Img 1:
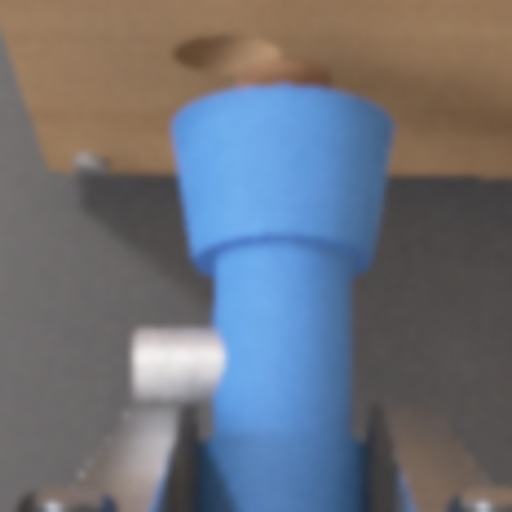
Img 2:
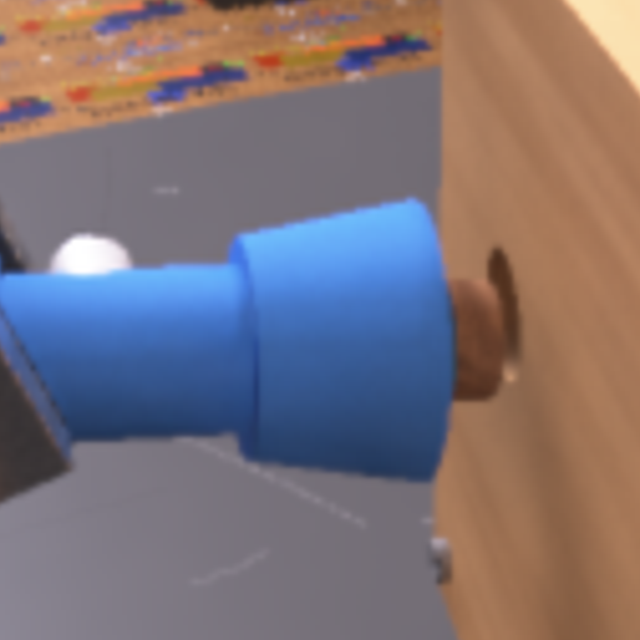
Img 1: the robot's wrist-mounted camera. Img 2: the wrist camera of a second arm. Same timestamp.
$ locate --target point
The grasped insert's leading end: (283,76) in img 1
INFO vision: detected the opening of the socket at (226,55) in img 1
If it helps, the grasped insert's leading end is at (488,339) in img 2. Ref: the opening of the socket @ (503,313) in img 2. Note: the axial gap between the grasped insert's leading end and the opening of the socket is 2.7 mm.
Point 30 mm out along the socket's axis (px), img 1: (223,351)
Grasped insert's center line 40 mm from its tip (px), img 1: (282,478)
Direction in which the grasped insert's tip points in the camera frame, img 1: [0.00, -0.96, 0.29]
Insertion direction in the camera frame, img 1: [0.00, -0.98, 0.22]
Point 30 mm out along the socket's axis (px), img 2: (126,353)
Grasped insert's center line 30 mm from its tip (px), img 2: (97,356)
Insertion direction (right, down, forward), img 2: [0.99, -0.12, 0.07]
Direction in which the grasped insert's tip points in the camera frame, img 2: [0.99, -0.06, 0.11]
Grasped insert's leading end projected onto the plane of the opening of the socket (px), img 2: (522,335)
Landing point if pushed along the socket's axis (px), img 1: (283,51)
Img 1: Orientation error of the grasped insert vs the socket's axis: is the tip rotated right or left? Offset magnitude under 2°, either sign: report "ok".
ok
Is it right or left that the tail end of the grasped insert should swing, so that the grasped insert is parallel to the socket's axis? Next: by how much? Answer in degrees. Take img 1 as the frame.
Right, 0.1°
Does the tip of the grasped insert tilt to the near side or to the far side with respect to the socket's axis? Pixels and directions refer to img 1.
Far side
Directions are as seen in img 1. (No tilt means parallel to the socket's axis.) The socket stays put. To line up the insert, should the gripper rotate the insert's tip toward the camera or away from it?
Rotate the tip 4.1° toward the camera.
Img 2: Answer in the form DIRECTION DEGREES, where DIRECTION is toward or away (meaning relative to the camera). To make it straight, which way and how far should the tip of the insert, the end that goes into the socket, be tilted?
toward 2.0
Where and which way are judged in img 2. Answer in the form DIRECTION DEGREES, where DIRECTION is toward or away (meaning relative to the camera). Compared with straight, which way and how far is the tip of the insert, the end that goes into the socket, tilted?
away 2.0
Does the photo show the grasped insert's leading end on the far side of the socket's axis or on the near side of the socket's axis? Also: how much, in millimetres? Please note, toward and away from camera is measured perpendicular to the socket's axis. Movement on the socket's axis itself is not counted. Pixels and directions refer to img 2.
Near side, 5 mm
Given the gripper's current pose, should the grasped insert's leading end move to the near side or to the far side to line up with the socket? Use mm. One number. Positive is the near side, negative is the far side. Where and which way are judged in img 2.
-5
